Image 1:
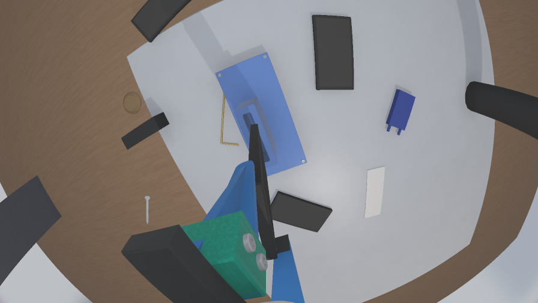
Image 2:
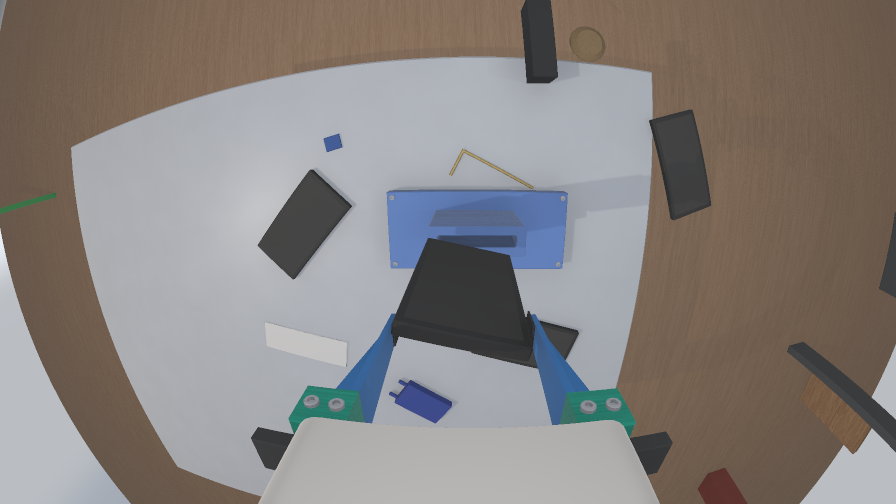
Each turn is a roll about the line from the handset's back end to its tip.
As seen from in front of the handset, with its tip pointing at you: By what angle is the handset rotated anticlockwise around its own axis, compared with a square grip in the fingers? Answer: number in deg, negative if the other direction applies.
12
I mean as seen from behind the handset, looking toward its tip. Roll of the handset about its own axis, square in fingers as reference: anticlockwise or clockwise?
clockwise
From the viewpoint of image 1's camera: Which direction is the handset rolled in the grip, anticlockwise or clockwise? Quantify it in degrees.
clockwise, 12°
